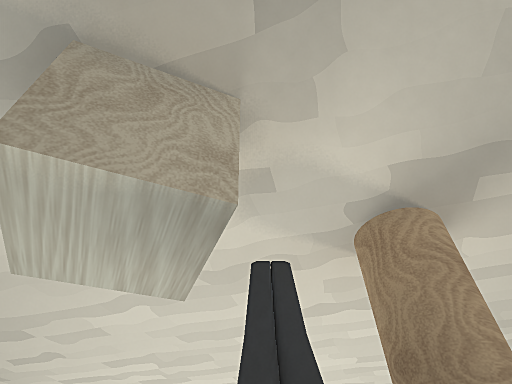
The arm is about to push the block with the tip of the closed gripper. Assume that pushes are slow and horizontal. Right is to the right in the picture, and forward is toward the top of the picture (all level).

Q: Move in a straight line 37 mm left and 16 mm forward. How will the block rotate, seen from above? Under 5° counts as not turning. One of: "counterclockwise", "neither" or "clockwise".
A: clockwise

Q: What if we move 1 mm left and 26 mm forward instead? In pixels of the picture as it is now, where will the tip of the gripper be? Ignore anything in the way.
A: (268, 215)

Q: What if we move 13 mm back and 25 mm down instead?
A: (266, 230)
